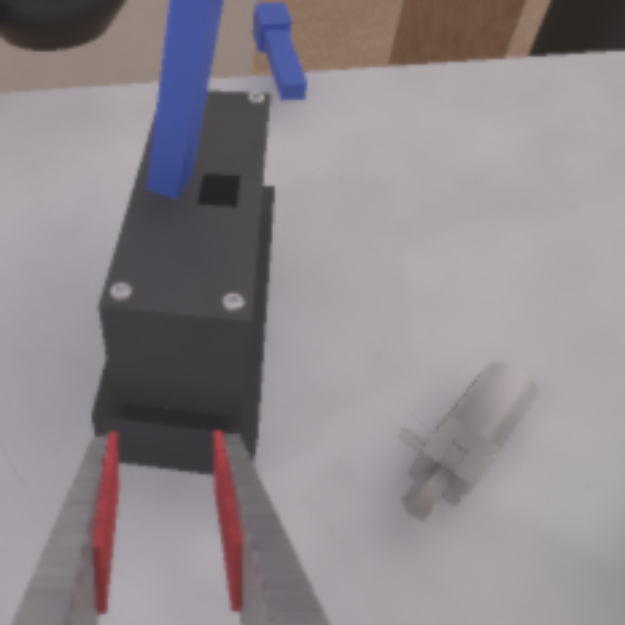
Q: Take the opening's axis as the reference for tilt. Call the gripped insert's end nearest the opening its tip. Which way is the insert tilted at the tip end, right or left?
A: Left
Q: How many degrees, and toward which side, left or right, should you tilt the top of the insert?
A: 8 degrees, left
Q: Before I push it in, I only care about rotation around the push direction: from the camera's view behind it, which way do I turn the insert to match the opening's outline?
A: Counterclockwise
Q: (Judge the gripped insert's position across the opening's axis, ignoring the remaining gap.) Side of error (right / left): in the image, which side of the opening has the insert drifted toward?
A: Left
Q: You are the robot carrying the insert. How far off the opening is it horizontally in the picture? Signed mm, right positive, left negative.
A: -16.6 mm
